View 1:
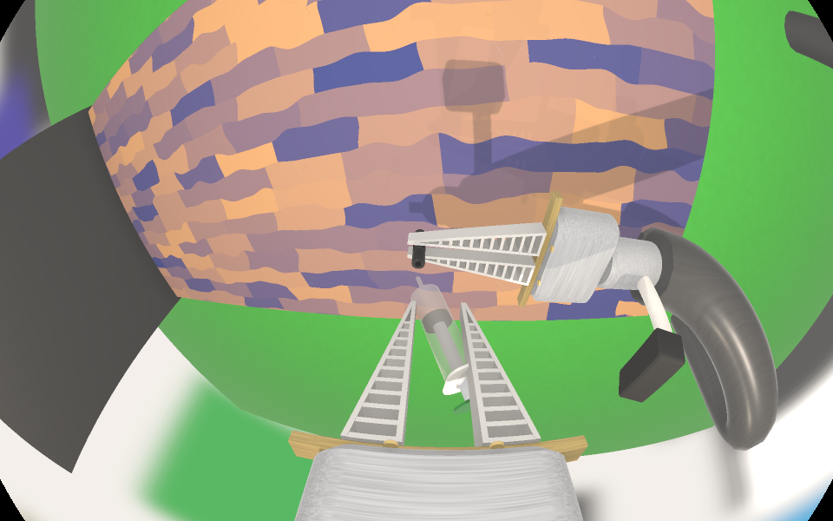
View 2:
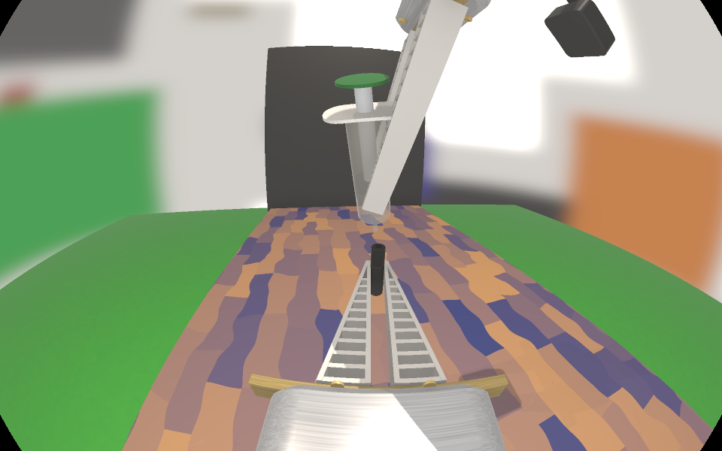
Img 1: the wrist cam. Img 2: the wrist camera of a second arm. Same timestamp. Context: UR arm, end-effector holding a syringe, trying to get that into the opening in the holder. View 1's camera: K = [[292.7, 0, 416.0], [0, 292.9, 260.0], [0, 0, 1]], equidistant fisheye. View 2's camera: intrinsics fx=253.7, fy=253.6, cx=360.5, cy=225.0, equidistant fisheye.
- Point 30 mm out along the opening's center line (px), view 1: (416, 294)
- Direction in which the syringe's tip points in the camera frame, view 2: [0.10, 0.70, 0.71]
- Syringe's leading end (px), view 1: (417, 277)
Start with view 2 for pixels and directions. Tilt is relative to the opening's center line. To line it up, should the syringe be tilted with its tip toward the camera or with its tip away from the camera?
Tilt it 21° with its tip toward the camera.
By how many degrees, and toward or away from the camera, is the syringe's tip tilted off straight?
21 degrees, away from the camera.
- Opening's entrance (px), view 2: (378, 246)
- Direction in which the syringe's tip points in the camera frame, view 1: [-0.31, -0.67, 0.67]
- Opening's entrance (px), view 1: (418, 264)
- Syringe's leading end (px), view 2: (375, 230)
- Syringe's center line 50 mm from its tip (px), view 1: (444, 338)
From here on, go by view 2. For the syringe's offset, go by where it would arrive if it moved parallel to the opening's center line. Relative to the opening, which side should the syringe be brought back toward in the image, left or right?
Right
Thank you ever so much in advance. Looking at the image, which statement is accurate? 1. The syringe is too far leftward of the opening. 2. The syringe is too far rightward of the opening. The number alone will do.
1
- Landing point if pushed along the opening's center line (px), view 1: (418, 266)
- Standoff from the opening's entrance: 11.8 mm
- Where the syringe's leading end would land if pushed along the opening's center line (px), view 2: (374, 246)
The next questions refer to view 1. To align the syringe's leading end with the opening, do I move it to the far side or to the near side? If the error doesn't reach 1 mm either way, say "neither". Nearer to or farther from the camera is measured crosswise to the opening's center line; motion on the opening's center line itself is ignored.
Near side
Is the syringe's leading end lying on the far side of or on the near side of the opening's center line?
Far side
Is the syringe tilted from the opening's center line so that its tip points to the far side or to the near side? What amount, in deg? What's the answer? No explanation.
Near side, 6°
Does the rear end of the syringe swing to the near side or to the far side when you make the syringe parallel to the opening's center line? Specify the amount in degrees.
Near side, 6°
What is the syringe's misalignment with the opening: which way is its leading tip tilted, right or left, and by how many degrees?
Left, 21 degrees
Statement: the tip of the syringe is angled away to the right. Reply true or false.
false
